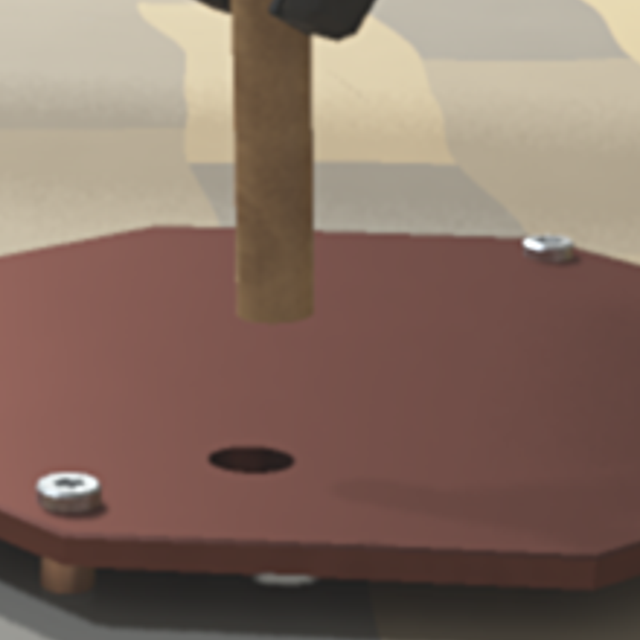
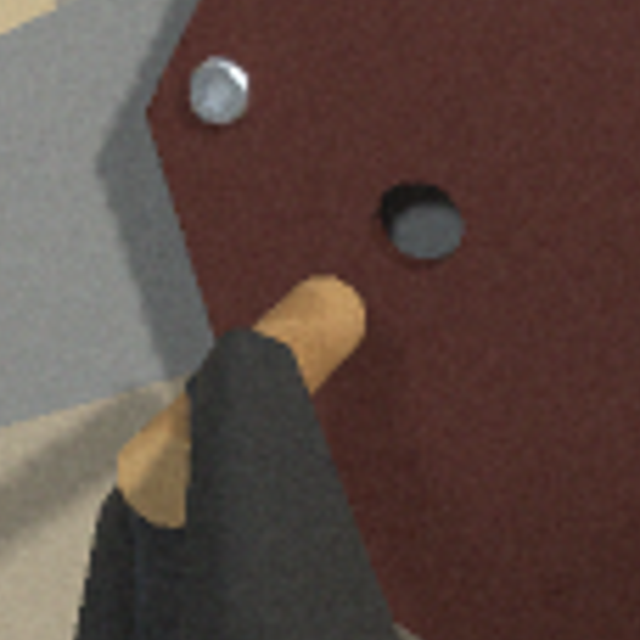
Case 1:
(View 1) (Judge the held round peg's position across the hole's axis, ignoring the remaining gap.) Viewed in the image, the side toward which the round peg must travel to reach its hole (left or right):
Left
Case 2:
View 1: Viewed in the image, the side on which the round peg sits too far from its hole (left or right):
Right
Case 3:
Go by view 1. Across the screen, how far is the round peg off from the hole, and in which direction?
1.7 mm to the right
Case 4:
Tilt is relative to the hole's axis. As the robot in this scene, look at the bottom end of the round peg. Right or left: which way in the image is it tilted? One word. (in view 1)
right
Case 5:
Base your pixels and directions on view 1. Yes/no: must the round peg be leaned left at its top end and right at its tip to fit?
no
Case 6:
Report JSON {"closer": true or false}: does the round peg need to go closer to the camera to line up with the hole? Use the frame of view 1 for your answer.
{"closer": false}
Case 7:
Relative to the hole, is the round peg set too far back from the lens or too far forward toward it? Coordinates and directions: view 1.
Too far forward toward the lens, 4.4 mm.
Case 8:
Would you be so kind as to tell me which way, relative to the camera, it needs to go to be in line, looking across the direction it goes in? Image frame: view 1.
Away from the camera
